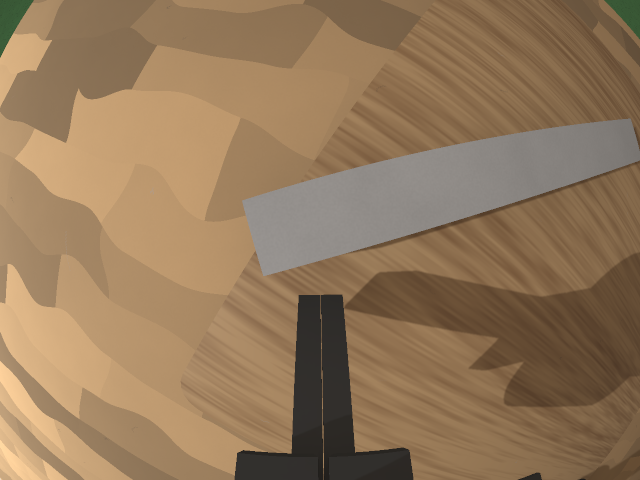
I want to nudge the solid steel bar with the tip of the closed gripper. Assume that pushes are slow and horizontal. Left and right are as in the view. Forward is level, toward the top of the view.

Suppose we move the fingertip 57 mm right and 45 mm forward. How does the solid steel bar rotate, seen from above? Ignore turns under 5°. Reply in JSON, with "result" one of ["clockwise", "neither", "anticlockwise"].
{"result": "clockwise"}

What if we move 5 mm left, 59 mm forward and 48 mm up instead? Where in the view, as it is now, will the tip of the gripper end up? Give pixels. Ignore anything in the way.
(292, 55)

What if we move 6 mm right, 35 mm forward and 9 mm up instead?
(341, 198)
